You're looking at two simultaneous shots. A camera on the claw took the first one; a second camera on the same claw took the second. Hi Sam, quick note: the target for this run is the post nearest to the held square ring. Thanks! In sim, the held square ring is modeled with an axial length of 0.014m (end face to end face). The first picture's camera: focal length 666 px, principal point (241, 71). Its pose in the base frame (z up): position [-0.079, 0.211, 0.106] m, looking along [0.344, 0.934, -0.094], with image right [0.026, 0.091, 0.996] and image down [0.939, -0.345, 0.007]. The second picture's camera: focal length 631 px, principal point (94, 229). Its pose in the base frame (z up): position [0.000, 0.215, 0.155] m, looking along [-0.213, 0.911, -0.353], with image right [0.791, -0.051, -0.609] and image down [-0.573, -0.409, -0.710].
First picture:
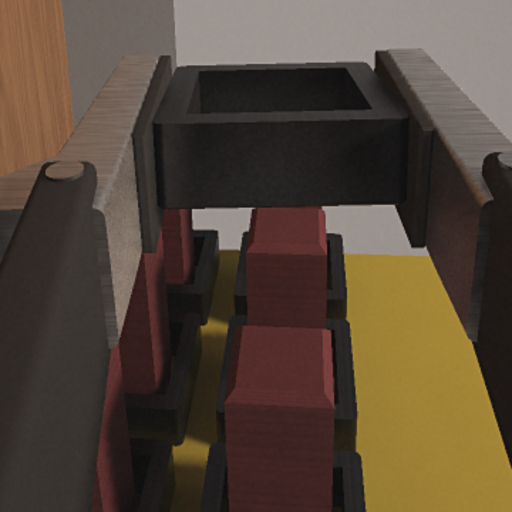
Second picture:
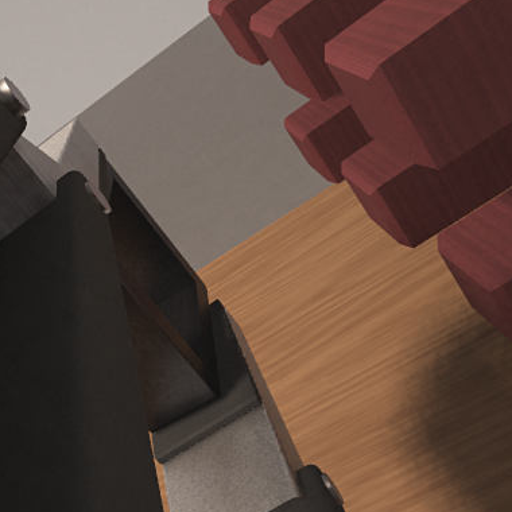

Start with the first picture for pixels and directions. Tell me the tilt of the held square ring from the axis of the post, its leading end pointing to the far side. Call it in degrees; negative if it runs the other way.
-7
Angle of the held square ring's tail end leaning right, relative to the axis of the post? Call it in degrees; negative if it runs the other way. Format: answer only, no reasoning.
0
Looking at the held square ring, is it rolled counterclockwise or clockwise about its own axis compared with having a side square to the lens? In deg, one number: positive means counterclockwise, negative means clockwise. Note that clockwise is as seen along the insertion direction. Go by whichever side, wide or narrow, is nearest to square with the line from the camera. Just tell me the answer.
2
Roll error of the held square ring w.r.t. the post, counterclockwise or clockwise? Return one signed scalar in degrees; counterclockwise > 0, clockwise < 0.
5
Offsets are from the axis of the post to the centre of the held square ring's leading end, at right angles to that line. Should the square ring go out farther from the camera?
Yes
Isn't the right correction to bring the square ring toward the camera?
No
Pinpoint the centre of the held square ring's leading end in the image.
(276, 161)
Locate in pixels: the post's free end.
(280, 356)
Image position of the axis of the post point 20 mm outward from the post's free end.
(280, 277)
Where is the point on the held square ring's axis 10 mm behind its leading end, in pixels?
(275, 110)
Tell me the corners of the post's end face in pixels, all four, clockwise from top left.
(242, 325), (322, 328), (324, 392), (235, 387)
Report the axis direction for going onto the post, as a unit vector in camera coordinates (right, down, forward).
[0.03, 0.94, 0.34]
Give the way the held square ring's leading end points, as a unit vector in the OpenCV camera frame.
[0.03, 0.97, 0.23]
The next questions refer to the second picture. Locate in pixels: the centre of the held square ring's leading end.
(155, 263)
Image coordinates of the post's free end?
(368, 110)
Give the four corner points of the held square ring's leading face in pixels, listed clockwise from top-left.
(101, 151), (207, 287), (222, 402), (78, 228)
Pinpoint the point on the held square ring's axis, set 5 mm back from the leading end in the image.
(134, 276)
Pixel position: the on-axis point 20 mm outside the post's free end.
(271, 177)
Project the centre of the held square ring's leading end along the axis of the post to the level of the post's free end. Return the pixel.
(371, 114)
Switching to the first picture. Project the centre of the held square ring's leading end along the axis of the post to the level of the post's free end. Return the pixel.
(278, 359)
